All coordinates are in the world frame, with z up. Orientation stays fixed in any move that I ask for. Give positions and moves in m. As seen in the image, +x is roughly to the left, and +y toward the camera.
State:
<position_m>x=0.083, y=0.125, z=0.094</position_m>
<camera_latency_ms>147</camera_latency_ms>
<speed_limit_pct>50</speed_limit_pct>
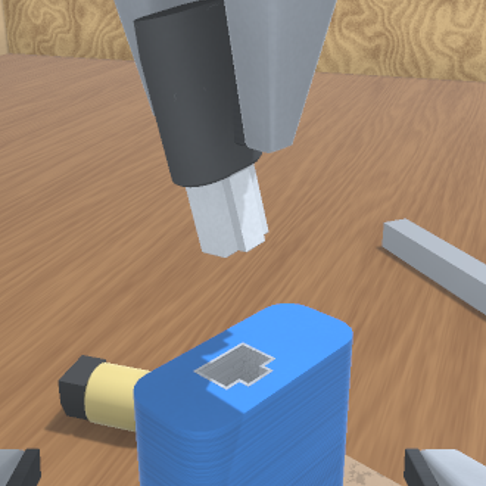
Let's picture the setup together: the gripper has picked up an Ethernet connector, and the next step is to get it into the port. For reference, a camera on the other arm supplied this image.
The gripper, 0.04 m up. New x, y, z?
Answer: x=0.083, y=0.125, z=0.134
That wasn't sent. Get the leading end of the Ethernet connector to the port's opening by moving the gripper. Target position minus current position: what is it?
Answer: x=0.001, y=0.012, z=-0.019
